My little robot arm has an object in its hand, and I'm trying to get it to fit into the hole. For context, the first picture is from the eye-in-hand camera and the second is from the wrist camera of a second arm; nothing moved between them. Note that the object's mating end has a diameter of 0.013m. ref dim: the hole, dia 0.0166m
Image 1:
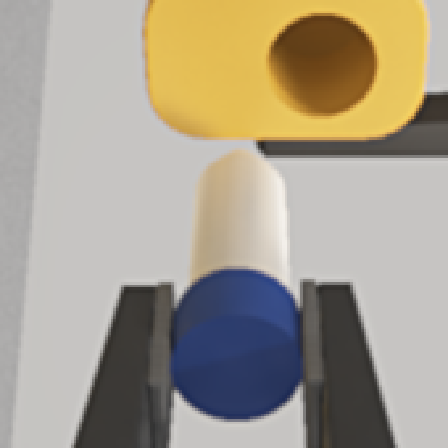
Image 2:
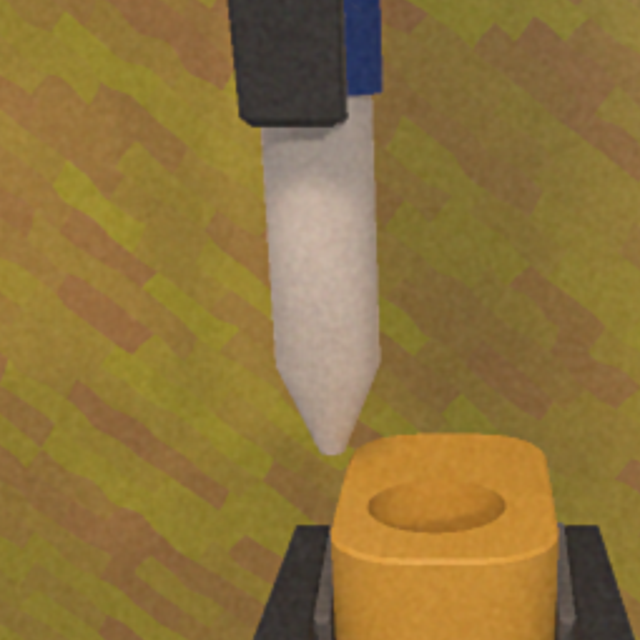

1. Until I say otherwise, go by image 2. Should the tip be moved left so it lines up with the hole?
No
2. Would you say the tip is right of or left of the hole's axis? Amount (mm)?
12.7 mm left
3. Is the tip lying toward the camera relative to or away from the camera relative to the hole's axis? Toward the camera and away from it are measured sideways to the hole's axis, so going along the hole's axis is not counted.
Away
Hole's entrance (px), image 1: (322, 66)
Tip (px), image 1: (240, 157)
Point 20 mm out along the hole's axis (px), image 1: (328, 124)
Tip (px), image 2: (332, 450)
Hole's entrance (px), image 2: (436, 505)
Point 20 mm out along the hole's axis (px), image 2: (435, 343)
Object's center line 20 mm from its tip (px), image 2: (325, 297)
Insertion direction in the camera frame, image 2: [0.00, 0.92, 0.38]
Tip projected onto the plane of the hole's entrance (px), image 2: (333, 468)
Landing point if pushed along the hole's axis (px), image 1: (240, 150)
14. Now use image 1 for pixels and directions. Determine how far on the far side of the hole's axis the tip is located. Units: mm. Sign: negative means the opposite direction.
13.2
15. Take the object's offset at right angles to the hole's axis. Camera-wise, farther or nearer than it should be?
Farther
